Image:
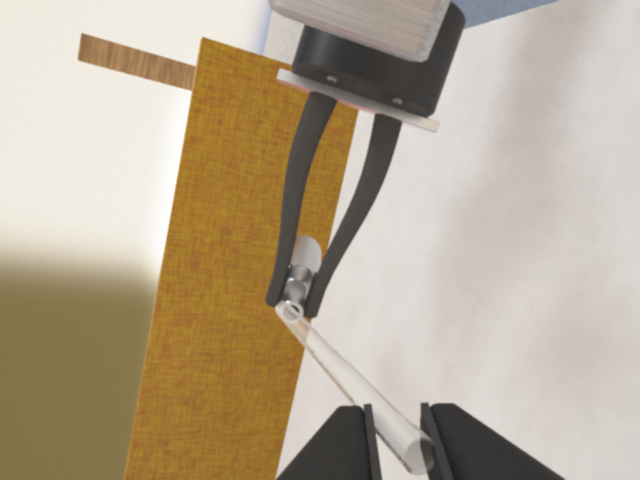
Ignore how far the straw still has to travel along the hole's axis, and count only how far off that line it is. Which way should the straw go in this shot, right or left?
It should go right.
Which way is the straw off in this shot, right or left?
It's off to the left.
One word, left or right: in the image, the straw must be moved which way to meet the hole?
right
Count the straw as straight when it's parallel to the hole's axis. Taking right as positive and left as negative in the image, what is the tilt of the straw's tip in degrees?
-14°
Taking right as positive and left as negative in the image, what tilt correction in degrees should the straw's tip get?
14°
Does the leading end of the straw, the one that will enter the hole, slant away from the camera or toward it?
away
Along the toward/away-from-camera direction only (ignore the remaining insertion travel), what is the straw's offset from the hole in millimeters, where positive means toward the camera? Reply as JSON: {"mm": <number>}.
{"mm": 10.1}
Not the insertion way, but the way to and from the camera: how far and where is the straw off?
10.1 mm too close to the camera
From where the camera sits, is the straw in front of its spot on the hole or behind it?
in front
